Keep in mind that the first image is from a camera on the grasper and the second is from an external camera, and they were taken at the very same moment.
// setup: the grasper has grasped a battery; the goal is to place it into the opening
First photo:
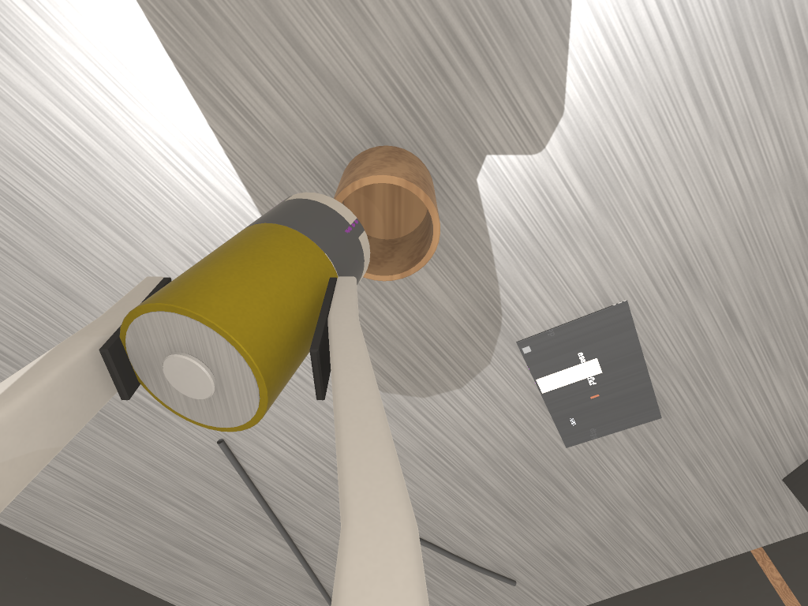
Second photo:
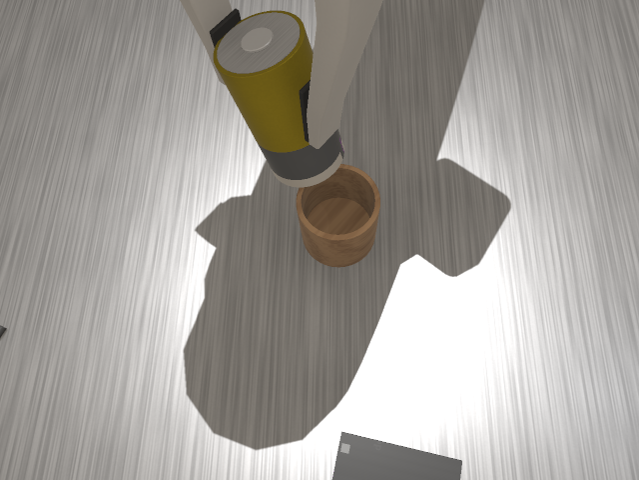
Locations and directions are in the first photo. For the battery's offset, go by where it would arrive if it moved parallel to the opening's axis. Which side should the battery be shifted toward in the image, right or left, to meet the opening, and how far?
Right, 19 mm

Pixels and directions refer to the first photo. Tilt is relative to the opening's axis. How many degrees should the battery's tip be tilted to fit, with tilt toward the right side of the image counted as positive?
-14.9°

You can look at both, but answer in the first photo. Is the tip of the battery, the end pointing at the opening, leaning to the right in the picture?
Yes

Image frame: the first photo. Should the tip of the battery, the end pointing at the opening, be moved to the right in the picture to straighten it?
No

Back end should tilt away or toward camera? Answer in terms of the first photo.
toward

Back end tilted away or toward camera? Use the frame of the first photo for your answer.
away
